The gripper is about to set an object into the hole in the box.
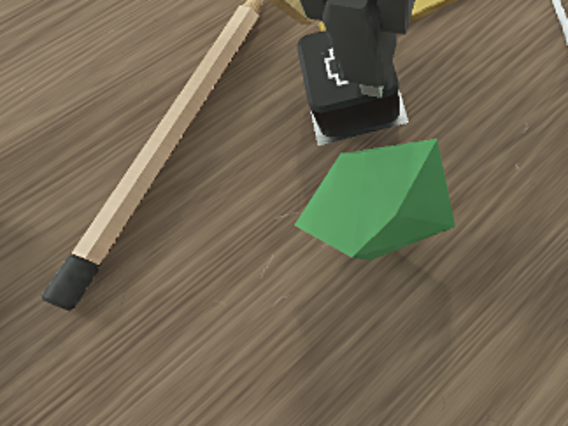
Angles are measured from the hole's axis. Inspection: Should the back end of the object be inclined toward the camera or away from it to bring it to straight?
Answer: The back end should be inclined 2° toward the camera.
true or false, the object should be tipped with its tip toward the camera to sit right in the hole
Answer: false
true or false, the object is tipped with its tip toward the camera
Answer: true
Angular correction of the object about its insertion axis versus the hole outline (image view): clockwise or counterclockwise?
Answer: counterclockwise
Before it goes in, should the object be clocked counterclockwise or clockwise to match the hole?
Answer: counterclockwise
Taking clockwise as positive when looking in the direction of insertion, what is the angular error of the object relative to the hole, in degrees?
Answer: 28°
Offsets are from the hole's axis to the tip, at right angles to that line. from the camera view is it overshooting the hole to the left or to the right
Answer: to the right
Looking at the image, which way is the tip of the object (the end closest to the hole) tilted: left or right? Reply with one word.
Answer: right
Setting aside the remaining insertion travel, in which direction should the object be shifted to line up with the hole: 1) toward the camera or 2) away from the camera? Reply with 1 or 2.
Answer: 2
